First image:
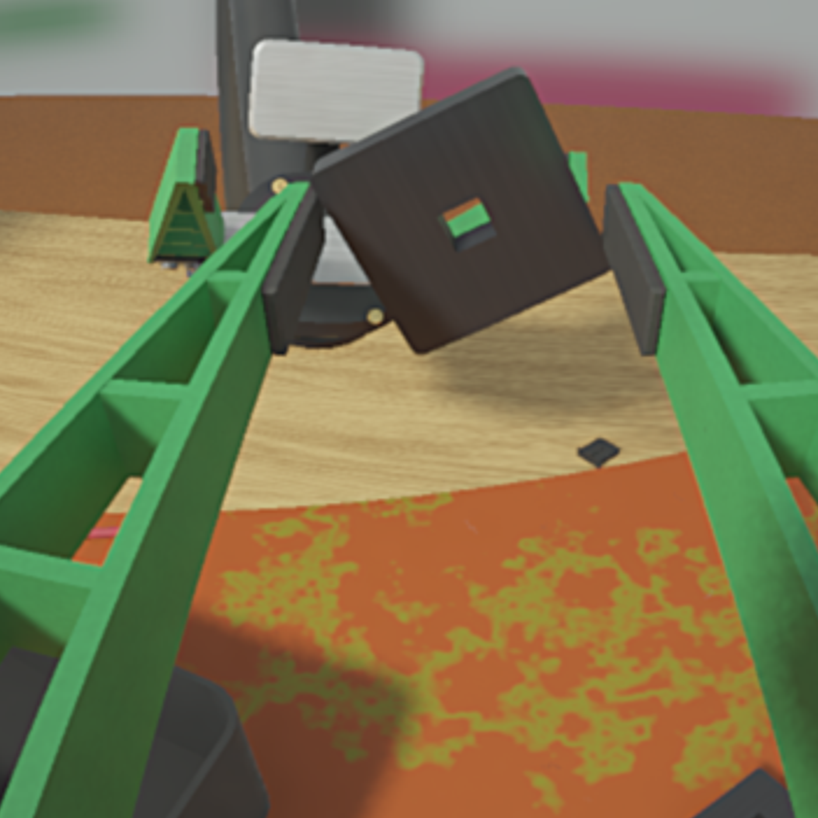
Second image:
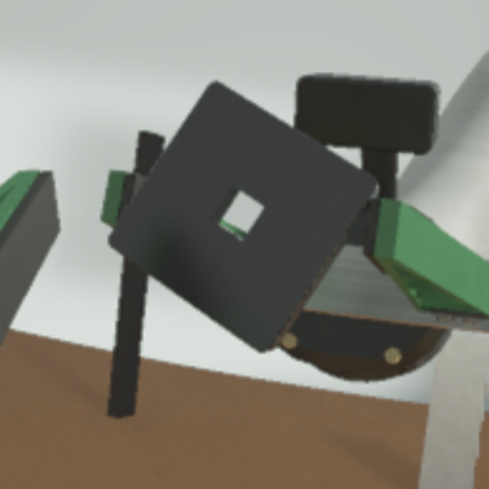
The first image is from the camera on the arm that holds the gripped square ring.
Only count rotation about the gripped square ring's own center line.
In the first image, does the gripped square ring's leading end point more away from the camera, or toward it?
Away
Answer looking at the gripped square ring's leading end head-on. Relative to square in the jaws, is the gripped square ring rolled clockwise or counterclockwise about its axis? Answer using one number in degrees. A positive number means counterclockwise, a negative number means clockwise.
-25.7
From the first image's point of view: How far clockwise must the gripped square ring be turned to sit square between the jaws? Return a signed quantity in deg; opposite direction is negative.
+25.7
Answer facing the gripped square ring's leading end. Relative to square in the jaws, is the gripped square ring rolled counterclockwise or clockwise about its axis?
Clockwise
